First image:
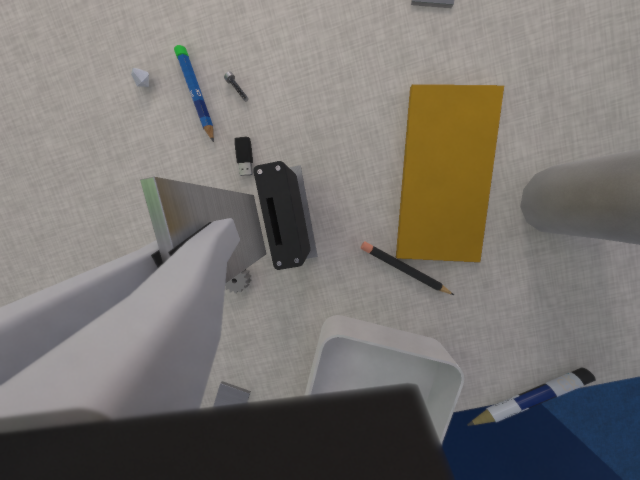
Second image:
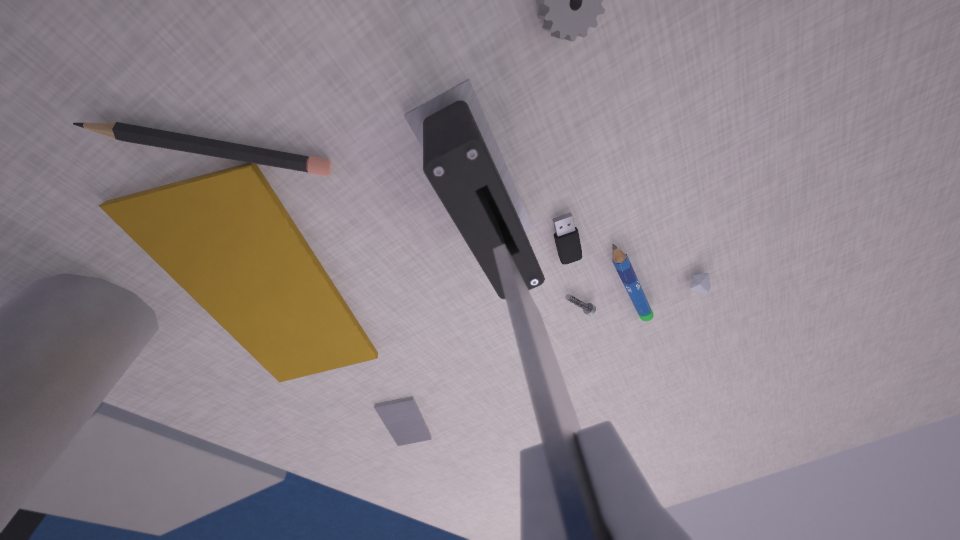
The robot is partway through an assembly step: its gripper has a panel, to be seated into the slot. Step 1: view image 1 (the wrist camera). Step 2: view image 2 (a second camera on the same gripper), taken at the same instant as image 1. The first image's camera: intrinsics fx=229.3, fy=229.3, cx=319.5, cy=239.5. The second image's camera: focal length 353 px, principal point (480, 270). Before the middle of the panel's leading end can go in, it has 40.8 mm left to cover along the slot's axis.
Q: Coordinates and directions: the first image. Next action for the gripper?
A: It's lined up and straight, so slide it straight in.
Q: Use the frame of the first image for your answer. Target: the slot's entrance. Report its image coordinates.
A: (274, 221)
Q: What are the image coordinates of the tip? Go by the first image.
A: (257, 225)
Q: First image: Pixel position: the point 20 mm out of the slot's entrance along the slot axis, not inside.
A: (266, 223)
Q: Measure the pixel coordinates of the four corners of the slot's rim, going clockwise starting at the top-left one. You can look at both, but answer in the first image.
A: (265, 198), (272, 197), (282, 244), (275, 245)
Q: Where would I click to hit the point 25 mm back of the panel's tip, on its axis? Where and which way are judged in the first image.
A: (241, 229)
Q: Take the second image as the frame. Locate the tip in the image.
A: (519, 284)
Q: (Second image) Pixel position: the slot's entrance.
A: (498, 223)
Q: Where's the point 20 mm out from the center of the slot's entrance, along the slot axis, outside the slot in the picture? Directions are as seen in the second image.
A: (507, 249)
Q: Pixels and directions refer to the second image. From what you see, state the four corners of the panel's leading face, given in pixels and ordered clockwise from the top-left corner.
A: (492, 248), (504, 243), (540, 314), (530, 318)
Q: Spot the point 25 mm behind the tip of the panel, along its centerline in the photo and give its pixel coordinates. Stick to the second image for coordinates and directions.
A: (536, 340)
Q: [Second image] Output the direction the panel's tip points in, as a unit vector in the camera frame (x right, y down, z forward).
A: [-0.12, -0.62, 0.78]
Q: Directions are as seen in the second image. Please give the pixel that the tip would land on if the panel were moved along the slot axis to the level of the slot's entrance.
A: (498, 223)
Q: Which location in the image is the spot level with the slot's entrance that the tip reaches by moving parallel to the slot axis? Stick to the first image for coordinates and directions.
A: (274, 221)
